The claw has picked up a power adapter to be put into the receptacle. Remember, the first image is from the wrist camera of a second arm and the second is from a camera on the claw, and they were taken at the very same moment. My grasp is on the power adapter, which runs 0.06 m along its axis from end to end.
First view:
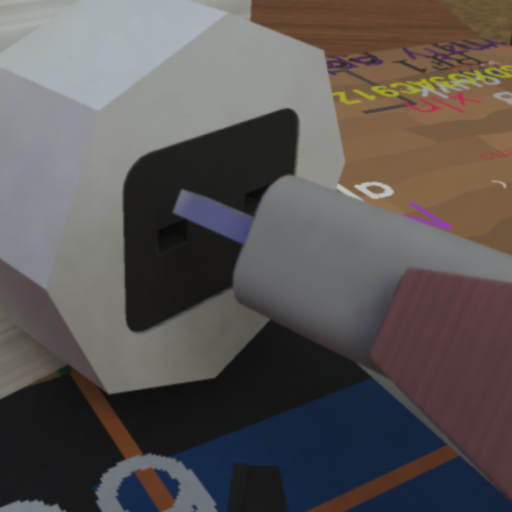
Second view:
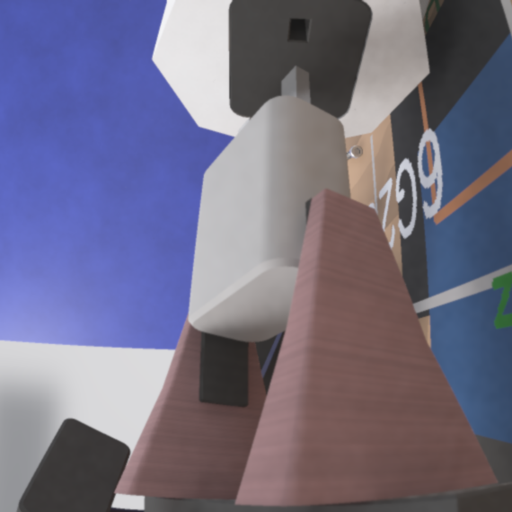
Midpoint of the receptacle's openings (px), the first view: (218, 217)
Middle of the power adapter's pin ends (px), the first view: (227, 215)
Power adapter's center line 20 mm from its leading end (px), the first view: (317, 254)
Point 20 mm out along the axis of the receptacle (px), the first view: (298, 257)
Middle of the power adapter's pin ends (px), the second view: (271, 101)
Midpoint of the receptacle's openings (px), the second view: (295, 62)
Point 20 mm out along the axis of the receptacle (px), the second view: (298, 114)
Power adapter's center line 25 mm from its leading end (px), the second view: (269, 172)
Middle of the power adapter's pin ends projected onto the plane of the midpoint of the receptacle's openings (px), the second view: (270, 80)
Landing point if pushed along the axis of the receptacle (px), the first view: (192, 198)
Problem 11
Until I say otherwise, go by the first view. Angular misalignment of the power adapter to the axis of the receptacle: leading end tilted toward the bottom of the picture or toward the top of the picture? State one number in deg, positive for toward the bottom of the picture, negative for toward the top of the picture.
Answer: 2
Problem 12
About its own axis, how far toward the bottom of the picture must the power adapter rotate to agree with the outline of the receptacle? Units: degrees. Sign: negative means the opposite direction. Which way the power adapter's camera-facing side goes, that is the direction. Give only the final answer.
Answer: 30
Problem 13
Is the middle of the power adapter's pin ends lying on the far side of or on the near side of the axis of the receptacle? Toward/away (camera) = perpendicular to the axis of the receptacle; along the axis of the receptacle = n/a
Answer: Near side
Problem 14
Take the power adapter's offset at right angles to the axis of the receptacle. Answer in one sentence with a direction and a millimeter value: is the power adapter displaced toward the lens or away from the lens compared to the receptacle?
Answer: It is displaced 9.2 mm toward the lens.
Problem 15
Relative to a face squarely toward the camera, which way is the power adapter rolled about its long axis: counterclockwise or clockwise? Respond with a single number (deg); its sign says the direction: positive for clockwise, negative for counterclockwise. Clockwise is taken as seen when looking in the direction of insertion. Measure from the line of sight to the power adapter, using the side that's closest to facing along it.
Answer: -4
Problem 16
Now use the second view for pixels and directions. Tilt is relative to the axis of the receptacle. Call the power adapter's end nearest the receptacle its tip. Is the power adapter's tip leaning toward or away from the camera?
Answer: It's leaning away from the camera.
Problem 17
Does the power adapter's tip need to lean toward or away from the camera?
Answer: It needs to lean toward the camera.
